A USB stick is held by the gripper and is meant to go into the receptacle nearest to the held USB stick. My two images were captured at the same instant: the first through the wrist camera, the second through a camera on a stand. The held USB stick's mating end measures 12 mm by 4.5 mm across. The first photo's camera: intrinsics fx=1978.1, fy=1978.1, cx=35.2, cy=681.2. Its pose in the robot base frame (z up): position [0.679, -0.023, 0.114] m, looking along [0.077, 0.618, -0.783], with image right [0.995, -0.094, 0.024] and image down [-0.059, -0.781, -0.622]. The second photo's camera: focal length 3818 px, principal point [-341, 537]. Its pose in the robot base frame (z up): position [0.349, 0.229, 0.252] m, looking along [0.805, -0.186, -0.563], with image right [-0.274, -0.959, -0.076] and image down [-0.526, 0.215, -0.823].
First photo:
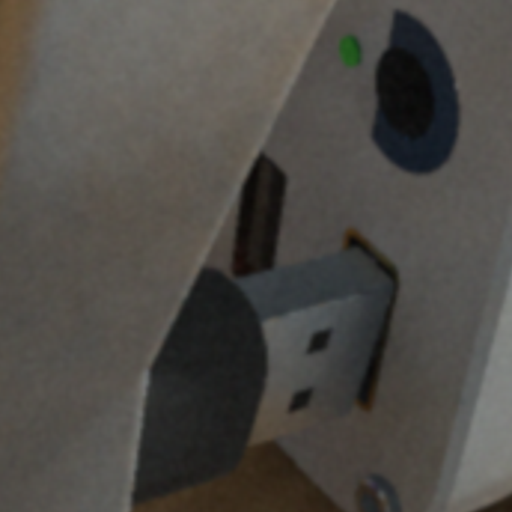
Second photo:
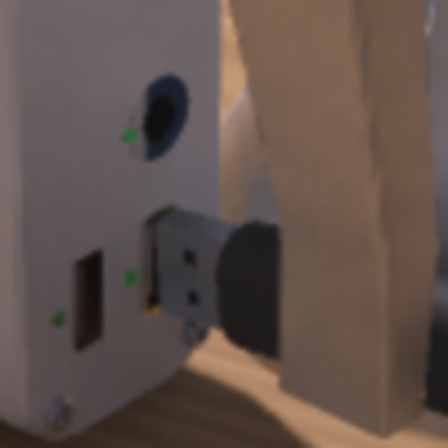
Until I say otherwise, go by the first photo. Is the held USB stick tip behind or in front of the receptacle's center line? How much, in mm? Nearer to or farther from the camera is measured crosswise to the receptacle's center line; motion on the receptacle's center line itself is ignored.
in front, 0.5 mm

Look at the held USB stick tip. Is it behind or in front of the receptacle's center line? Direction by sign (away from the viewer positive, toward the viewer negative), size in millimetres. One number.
-0.5

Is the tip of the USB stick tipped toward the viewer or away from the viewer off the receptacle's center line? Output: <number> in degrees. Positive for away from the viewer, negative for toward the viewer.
5

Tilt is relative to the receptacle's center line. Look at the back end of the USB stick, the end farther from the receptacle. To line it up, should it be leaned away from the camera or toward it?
Away

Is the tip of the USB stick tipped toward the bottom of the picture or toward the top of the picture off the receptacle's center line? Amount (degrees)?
down, 5 degrees
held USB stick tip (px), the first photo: [355, 332]
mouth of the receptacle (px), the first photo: [359, 322]
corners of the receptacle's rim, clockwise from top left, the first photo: [350, 231], [396, 272], [367, 408], [325, 367]
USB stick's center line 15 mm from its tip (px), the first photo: [180, 383]
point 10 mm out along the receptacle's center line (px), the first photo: [244, 370]
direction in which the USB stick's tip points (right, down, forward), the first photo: [0.85, -0.31, 0.43]
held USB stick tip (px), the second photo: [169, 259]
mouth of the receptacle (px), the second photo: [159, 259]
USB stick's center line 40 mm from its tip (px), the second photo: [435, 342]
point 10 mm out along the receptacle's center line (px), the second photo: [223, 287]
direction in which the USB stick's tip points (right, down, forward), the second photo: [-0.64, -0.28, 0.71]
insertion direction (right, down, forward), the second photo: [-0.67, -0.38, 0.64]
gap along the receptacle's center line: 0.9 mm
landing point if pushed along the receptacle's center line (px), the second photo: [163, 257]
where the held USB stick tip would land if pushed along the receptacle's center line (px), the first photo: [365, 327]
